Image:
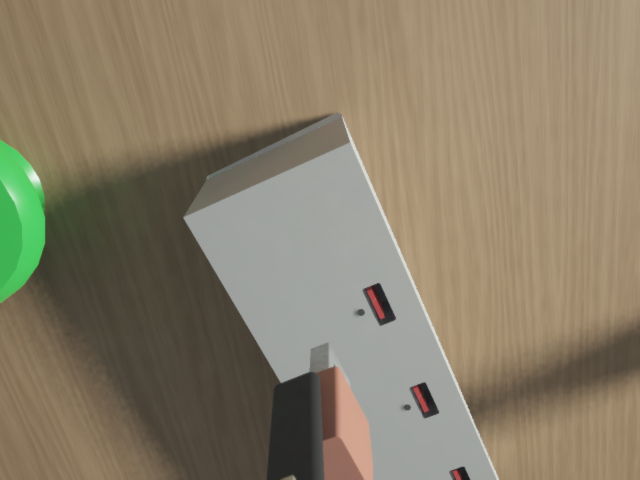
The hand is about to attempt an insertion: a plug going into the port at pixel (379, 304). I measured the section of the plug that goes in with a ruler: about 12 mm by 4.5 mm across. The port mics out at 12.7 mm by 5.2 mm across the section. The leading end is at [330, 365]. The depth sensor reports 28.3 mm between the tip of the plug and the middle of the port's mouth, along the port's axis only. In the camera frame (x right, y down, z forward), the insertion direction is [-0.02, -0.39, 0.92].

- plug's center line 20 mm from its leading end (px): [331, 431]
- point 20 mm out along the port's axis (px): [389, 346]
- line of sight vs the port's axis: 30°
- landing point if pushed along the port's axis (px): [326, 302]
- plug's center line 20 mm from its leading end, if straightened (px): [334, 430]
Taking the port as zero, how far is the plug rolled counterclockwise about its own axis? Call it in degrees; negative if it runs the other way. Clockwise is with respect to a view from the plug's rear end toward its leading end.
0
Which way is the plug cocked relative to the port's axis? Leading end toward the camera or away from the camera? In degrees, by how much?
0°
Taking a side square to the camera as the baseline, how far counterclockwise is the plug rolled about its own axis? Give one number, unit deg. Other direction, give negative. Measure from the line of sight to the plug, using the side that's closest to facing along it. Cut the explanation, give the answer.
23
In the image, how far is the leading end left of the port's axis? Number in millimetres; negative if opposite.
14.0
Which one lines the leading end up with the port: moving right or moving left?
right
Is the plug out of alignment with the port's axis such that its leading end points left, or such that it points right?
right
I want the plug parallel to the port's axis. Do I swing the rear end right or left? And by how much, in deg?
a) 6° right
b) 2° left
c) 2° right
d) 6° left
c
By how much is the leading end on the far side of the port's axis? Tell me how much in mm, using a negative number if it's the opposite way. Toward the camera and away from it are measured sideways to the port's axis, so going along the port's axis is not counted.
-3.1
